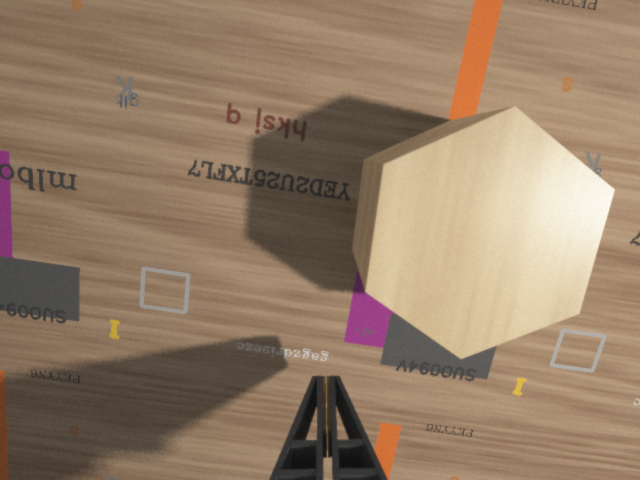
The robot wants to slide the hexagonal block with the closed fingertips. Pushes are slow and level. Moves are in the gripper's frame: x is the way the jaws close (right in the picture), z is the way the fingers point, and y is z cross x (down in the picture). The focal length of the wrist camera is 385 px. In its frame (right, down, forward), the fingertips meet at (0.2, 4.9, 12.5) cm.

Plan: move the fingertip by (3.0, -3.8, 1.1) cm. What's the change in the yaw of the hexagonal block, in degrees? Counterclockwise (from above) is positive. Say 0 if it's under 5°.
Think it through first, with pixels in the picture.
The push goes from (326, 389) to (421, 272).
In the picture, it goes mostly up.
The center of mass is at (455, 225).
The push's line passes through the center of mass.
Pushing up, through the center of mass, slides it with almost no turn.
Answer: 0

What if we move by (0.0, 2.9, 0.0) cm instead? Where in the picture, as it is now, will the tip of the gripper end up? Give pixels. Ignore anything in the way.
(327, 443)

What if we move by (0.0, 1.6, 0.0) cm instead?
(326, 420)

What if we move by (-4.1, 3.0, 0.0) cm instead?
(215, 446)

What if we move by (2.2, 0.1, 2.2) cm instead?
(384, 341)
